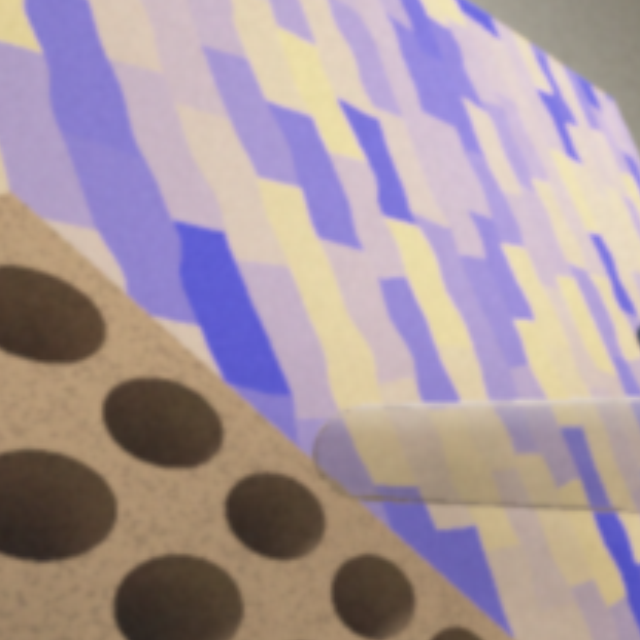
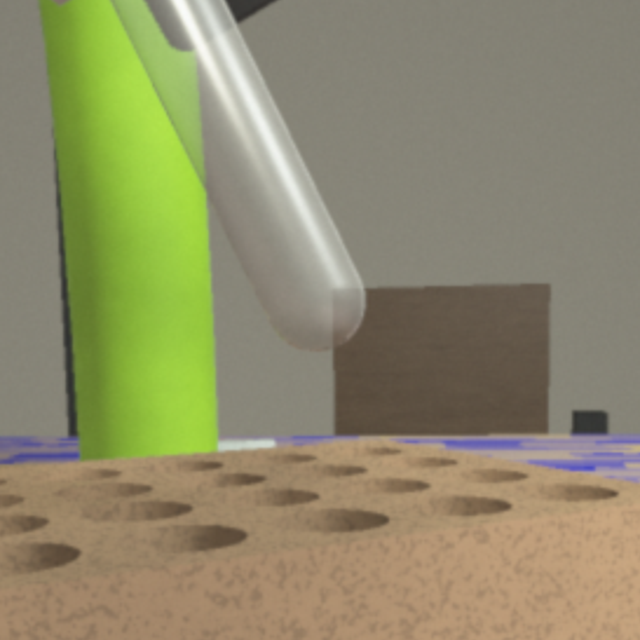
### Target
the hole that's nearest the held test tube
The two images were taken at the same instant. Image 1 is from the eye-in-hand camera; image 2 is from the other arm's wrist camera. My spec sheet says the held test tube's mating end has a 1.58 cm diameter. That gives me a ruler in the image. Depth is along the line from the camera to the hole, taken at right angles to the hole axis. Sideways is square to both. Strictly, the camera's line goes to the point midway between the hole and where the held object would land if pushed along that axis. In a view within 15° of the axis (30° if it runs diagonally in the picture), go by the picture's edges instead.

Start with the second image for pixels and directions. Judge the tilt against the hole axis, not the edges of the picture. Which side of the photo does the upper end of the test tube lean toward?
The left.
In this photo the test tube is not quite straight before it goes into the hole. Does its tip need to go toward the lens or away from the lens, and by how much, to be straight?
Away from the lens, 3.6°
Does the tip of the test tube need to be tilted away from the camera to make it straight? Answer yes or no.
yes
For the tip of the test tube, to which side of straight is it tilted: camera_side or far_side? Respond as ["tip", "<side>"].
["tip", "camera_side"]
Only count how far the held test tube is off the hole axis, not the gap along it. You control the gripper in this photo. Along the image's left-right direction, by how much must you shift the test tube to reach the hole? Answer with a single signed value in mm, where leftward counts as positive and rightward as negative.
+1.4 mm
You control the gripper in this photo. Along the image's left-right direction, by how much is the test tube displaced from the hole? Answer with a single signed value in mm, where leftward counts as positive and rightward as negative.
-1.4 mm
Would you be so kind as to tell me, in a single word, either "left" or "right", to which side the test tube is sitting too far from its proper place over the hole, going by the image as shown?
right
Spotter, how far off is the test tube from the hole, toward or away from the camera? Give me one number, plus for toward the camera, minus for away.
-5.6 mm
